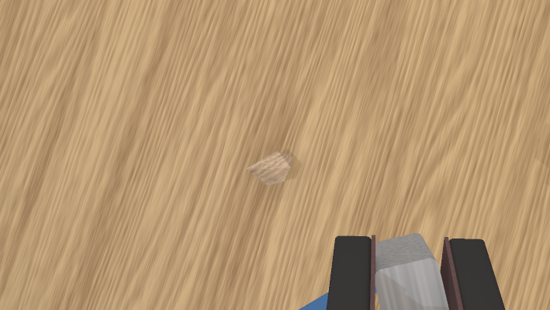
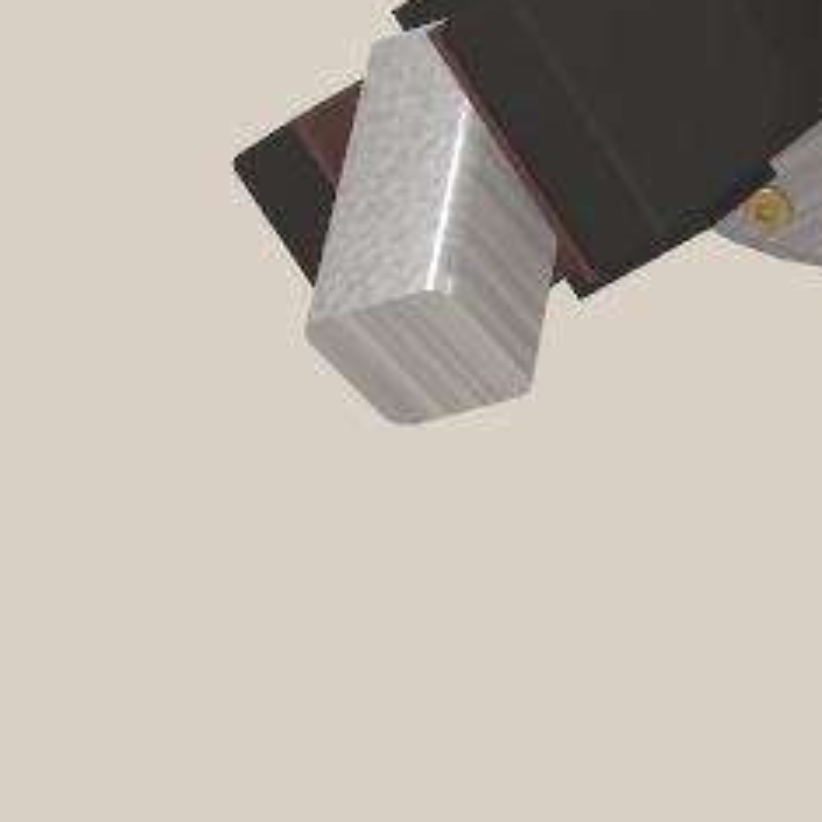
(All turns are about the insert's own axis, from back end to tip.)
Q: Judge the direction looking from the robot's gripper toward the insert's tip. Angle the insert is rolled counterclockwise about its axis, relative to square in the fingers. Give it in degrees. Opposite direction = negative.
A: 14
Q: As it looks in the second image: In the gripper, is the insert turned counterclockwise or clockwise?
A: clockwise
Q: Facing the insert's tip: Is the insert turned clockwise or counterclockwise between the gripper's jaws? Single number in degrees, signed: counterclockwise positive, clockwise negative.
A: -14
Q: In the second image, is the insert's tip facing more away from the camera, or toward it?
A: toward
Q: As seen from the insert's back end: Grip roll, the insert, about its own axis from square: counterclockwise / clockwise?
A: counterclockwise
